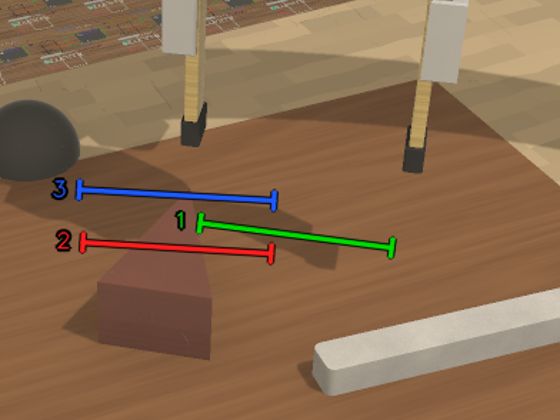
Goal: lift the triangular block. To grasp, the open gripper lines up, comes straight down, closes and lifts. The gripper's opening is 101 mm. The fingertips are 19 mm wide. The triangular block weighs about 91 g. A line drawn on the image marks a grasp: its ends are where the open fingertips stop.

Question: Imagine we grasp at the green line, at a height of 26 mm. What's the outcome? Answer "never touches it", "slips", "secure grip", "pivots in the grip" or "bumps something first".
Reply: bumps something first
